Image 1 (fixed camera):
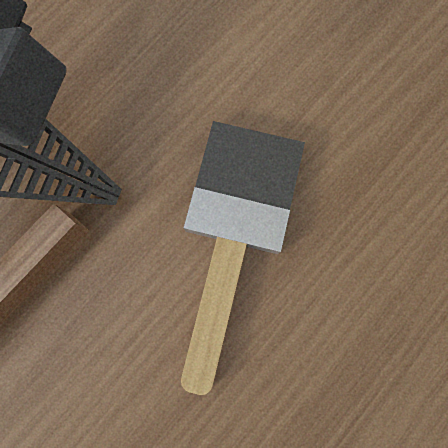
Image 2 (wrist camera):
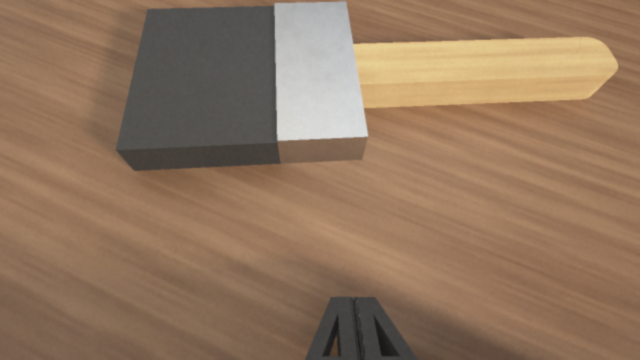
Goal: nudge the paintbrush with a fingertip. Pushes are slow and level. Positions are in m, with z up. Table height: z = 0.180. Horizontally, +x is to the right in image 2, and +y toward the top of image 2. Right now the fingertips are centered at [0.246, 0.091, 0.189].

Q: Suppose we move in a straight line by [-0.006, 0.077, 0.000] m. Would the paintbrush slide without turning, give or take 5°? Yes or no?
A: Yes
